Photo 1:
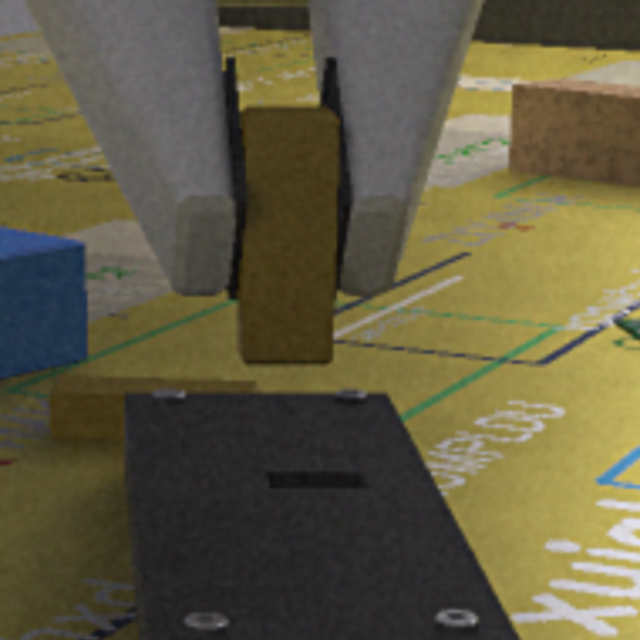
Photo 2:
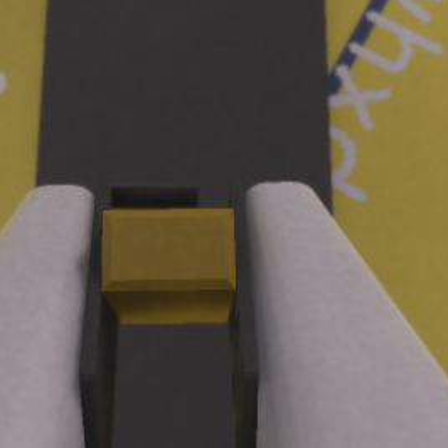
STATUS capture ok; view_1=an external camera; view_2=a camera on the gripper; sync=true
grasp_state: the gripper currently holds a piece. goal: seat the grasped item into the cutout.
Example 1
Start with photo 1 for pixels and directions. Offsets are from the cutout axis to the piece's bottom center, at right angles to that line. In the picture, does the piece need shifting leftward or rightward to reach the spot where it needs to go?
It needs shifting rightward.
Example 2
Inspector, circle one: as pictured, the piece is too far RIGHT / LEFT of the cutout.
Left
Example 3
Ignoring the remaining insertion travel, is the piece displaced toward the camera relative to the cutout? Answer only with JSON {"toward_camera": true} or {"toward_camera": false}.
{"toward_camera": false}
